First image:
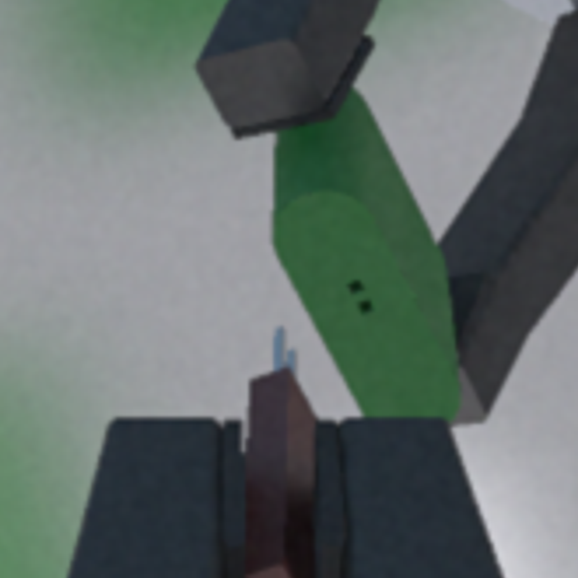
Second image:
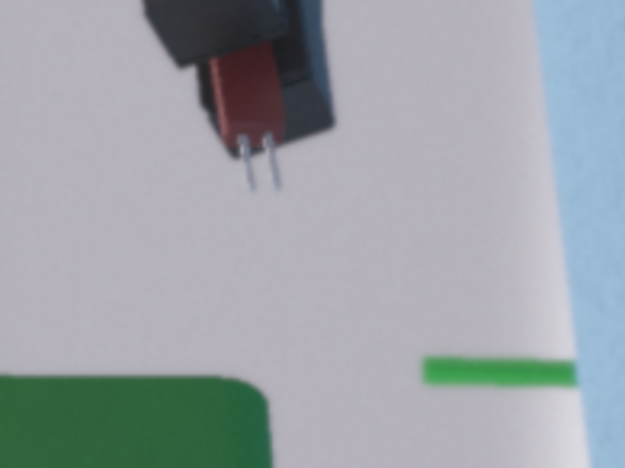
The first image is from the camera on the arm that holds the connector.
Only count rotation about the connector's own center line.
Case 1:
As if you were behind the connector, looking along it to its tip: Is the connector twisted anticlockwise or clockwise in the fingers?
anticlockwise

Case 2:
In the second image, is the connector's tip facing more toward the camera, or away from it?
toward

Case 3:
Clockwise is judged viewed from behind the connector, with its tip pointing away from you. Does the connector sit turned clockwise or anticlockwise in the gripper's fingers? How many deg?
anticlockwise, 25°
